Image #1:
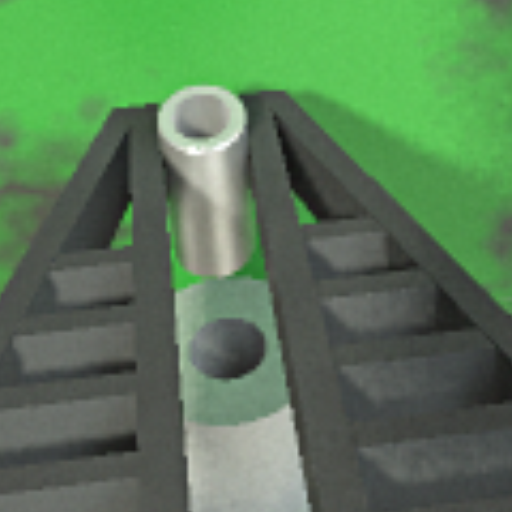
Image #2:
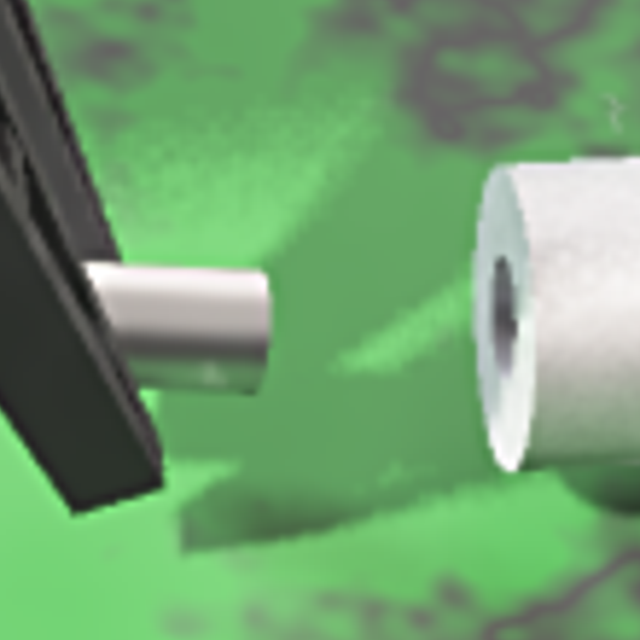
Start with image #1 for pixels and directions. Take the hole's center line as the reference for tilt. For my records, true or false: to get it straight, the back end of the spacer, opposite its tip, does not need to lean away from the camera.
False
